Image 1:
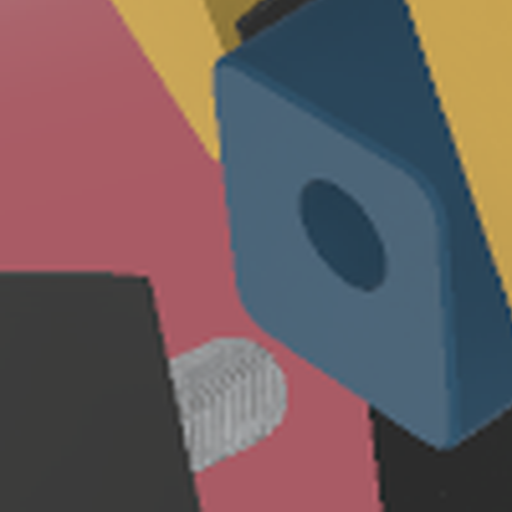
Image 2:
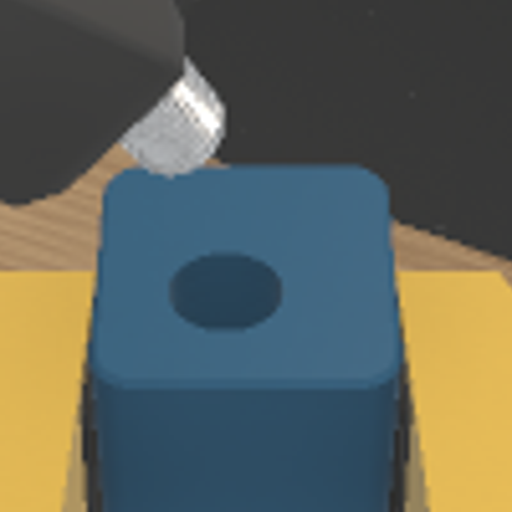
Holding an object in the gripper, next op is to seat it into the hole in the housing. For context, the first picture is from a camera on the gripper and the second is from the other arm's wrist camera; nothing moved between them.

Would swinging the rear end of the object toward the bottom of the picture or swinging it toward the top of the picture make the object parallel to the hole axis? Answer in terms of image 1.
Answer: down
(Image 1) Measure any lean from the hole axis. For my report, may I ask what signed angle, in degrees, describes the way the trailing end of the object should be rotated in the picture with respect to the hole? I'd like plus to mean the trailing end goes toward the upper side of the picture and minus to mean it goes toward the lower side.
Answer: -5°
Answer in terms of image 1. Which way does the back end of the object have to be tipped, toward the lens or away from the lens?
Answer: Away from the lens
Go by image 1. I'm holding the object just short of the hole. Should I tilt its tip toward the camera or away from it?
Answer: Toward the camera.
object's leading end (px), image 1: (240, 388)
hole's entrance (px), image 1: (342, 235)
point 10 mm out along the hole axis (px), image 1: (205, 326)
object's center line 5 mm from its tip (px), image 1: (194, 410)
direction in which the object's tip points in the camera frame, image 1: [0.56, -0.23, 0.80]
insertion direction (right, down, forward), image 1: [0.79, -0.50, 0.36]
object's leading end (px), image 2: (177, 129)
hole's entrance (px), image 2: (225, 291)
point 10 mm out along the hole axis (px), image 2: (224, 162)
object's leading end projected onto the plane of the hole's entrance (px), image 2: (181, 262)
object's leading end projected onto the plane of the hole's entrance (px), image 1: (380, 294)
